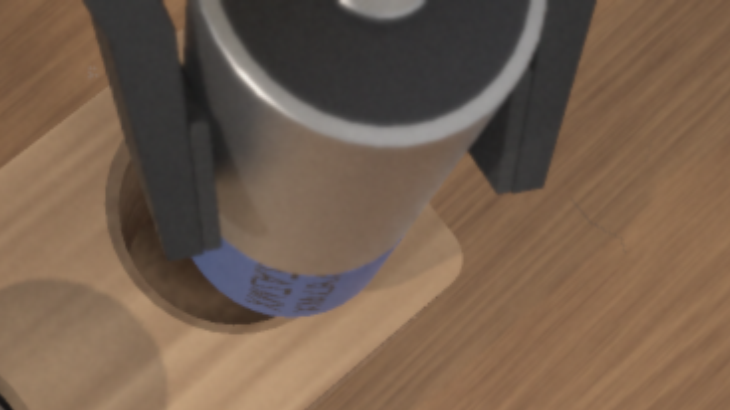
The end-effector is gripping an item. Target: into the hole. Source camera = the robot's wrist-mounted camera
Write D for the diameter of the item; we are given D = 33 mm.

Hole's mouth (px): (231, 210)
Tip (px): (286, 208)
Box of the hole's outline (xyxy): [118, 99, 339, 321]
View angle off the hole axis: 20 deg
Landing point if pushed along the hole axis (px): (277, 234)

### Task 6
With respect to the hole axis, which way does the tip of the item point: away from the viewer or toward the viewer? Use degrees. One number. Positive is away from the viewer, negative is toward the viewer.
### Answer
0

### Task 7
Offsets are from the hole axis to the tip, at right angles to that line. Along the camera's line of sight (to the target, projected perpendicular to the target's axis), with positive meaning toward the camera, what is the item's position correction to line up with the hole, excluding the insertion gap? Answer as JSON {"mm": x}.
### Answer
{"mm": -1.0}

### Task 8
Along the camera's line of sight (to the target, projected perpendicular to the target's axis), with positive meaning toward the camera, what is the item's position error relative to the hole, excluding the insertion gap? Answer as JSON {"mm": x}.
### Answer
{"mm": 1.0}

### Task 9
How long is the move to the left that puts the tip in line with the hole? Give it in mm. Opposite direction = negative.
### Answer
8.0

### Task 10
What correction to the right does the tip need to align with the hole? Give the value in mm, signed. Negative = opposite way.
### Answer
-8.0
